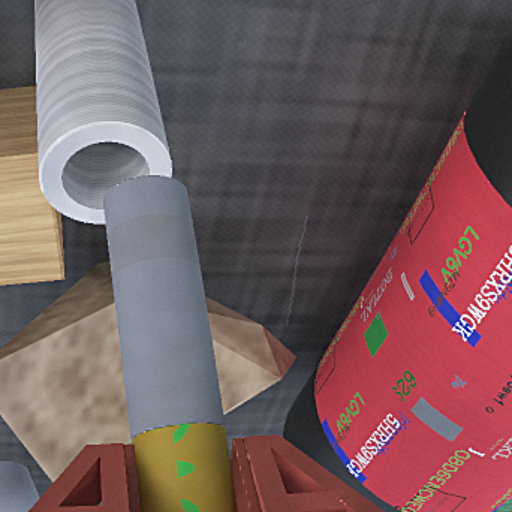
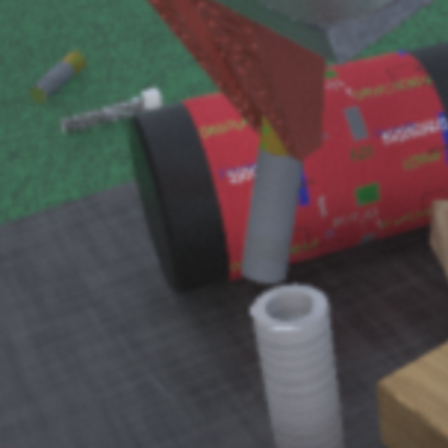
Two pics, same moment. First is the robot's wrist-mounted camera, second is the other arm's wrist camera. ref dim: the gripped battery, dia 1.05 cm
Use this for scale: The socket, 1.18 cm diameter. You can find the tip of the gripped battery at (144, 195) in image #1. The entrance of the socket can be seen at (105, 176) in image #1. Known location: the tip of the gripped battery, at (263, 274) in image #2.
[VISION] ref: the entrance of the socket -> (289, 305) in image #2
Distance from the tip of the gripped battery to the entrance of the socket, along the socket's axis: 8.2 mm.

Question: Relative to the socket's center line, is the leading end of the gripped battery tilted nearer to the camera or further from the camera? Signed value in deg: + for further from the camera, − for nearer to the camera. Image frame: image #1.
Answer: -18
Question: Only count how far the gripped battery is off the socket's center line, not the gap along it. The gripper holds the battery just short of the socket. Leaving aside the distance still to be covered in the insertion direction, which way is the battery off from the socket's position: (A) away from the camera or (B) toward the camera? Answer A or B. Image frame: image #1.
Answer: B
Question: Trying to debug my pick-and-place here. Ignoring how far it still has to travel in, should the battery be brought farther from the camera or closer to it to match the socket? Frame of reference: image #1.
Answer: Farther
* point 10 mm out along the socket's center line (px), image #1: (111, 228)
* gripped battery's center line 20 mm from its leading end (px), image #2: (275, 193)
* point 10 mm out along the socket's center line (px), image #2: (284, 270)
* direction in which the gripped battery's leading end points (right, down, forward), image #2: [-0.17, 0.93, 0.31]
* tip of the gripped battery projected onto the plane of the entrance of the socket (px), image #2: (267, 303)
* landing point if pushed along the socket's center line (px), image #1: (137, 154)
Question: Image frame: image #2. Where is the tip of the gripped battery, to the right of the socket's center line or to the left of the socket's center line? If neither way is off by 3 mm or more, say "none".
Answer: left
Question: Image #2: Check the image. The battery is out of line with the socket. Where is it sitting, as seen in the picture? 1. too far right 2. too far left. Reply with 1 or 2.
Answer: 2
